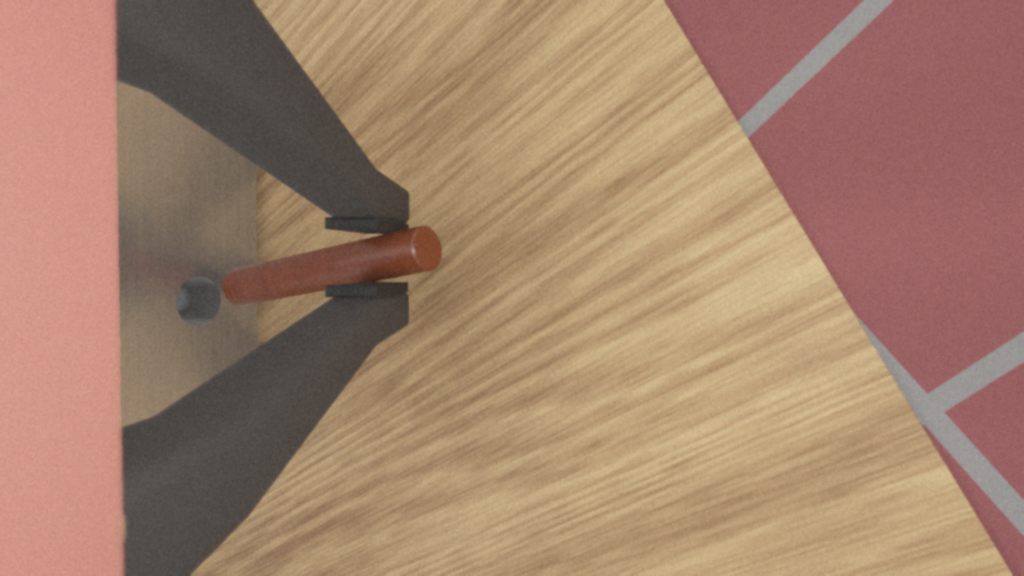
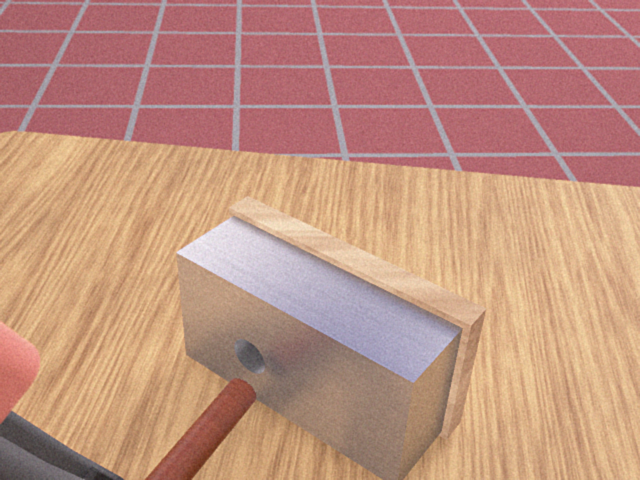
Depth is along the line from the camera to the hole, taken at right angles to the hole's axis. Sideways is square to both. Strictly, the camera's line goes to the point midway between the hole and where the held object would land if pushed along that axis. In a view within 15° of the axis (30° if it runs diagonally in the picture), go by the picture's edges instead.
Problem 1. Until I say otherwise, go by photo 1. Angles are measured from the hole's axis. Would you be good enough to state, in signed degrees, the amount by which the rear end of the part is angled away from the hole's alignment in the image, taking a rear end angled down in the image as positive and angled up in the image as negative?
-9°
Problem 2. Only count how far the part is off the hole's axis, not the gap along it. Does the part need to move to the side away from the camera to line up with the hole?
No
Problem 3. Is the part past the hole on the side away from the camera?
Yes
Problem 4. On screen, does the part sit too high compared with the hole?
Yes
